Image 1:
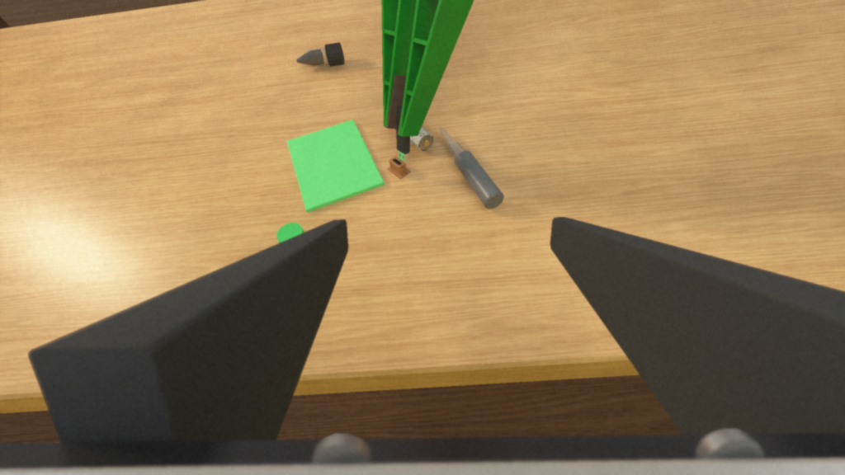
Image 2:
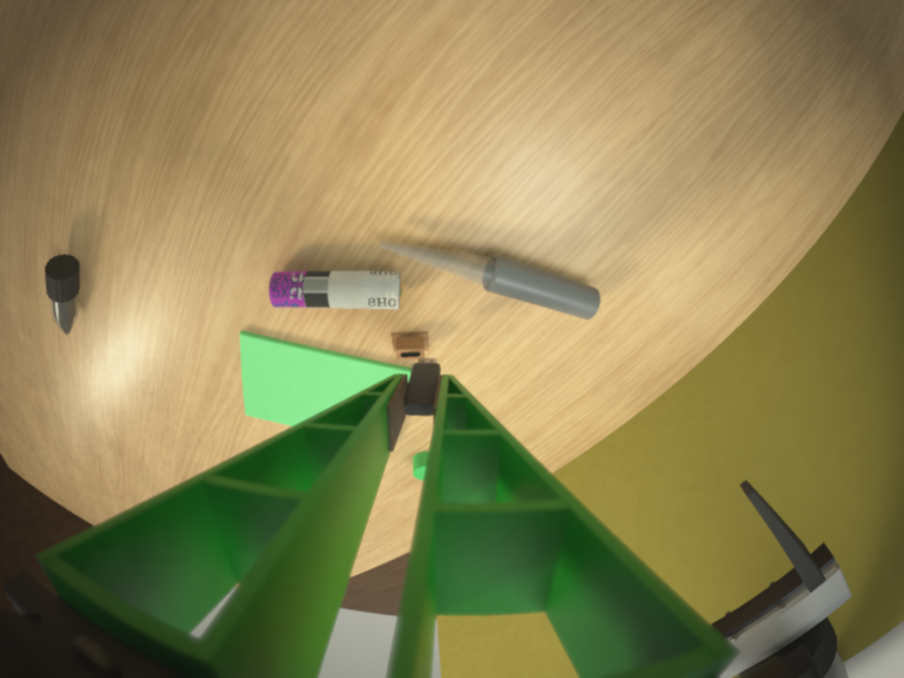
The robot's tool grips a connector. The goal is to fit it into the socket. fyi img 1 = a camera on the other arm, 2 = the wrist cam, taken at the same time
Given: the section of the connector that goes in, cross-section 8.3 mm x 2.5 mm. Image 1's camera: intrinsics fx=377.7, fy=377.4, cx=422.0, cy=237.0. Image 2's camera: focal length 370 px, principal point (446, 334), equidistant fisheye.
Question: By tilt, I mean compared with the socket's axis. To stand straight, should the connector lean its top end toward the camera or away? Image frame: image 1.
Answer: toward
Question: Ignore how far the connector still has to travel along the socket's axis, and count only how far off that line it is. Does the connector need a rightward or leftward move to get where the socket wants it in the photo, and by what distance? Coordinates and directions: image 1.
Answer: Leftward, 4.5 mm
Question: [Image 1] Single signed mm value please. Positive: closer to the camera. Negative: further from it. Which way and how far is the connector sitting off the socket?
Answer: 5.8
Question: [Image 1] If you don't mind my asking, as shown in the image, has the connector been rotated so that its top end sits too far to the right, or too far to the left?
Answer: Its top end sits 11° too far to the right.
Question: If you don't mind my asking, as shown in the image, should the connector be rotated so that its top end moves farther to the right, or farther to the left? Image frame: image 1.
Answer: Its top end should move 11° farther to the left.
